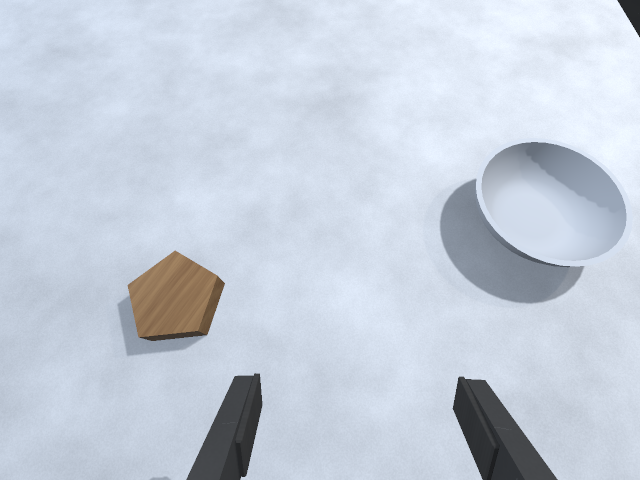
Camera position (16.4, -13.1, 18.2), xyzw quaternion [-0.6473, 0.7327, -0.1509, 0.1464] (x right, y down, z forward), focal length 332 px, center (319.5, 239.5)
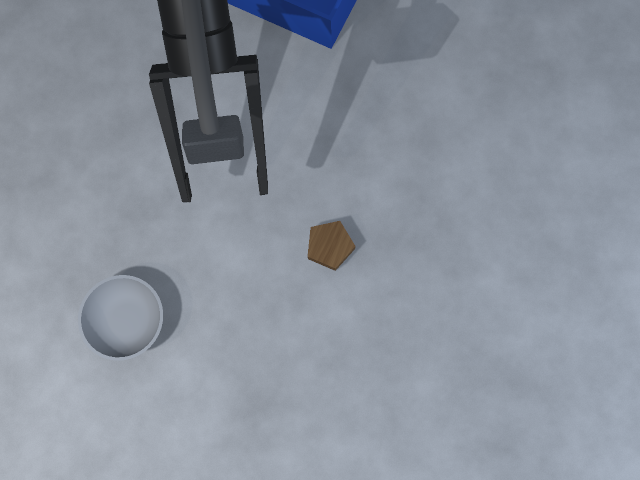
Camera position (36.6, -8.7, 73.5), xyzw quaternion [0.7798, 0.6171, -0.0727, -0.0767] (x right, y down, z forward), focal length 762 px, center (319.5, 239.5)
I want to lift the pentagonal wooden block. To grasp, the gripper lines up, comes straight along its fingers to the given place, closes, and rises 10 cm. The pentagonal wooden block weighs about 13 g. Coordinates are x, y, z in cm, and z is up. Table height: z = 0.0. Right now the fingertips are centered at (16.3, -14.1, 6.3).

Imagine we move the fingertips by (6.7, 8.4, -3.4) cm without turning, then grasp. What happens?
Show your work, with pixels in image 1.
Open fingertips: (97, 263) and (223, 264)
Their height above the table: 2.9 cm
Way in: clear.
Between the pads: nothing. They close 1.4 cm short of it.
Answer: The fingers miss it, and close on air.
